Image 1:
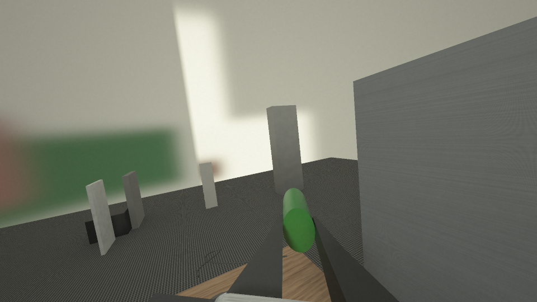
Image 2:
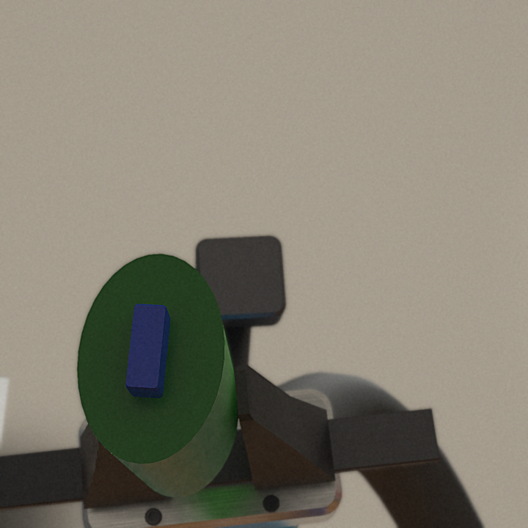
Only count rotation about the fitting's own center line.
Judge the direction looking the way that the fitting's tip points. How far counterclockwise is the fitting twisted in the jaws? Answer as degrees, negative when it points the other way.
10

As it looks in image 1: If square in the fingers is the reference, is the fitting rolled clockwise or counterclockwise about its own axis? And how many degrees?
10 degrees counterclockwise

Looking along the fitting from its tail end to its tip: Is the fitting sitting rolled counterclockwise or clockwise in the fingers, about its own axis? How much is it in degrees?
10 degrees counterclockwise
